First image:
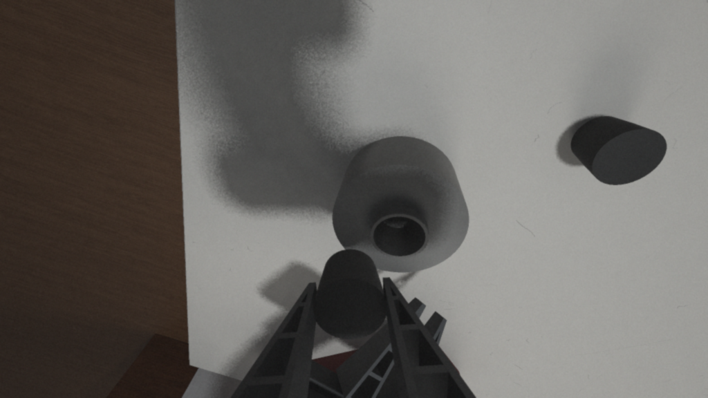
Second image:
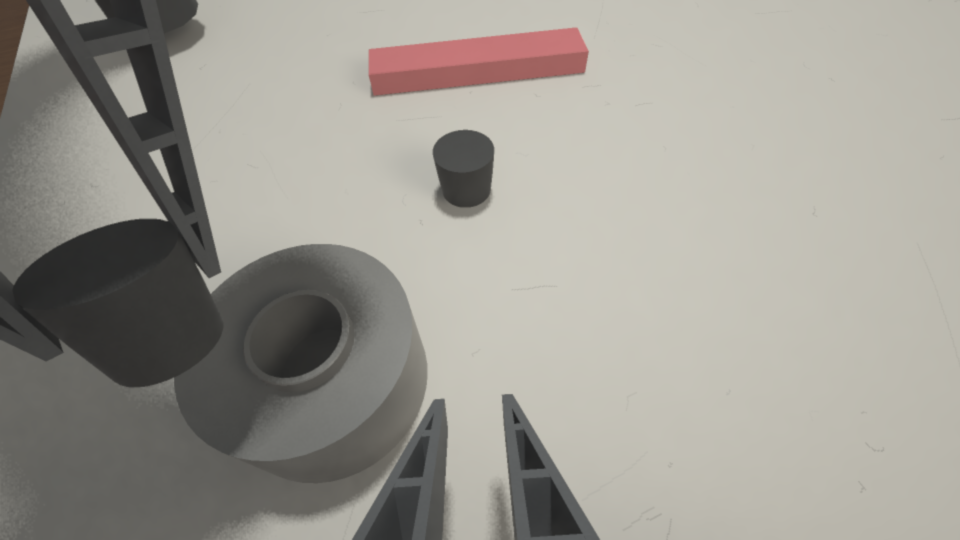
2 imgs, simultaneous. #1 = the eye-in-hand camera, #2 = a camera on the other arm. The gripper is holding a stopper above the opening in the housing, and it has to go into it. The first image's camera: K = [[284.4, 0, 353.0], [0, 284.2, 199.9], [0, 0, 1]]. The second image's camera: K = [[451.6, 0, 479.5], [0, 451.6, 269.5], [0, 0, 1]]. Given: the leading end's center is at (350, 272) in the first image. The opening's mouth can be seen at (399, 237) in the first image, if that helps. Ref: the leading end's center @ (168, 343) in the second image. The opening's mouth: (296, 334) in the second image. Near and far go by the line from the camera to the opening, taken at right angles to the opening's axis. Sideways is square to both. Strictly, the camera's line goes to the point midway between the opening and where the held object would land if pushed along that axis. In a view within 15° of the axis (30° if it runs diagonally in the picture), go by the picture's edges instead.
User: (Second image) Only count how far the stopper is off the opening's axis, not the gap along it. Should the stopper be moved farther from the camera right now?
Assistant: No
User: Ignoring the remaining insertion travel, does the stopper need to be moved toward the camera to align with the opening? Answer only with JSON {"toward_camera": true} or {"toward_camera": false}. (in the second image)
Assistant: {"toward_camera": true}
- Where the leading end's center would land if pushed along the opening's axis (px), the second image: (226, 383)
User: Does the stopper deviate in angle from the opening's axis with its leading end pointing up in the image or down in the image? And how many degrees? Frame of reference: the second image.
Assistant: Down, 11°
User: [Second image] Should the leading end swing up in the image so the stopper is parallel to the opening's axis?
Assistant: Yes
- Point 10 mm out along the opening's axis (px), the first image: (398, 248)
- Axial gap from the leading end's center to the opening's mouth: 30.8 mm
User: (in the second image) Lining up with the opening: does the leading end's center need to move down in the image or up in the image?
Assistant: Up
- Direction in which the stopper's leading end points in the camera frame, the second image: [0.08, 0.76, 0.64]
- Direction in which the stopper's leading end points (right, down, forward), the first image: [-0.01, -0.33, 0.94]
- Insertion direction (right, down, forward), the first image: [0.14, -0.54, 0.83]
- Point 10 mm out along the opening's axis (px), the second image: (284, 320)
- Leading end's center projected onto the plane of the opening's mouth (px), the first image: (357, 234)
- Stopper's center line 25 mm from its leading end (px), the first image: (350, 304)
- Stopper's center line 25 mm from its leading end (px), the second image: (110, 270)
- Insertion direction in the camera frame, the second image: [0.03, 0.55, 0.83]
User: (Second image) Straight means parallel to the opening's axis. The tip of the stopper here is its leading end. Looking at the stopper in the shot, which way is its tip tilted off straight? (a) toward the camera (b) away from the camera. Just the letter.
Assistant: a
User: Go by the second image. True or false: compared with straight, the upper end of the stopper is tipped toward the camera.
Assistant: False
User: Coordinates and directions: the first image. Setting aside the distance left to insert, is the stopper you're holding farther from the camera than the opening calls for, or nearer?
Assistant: Farther
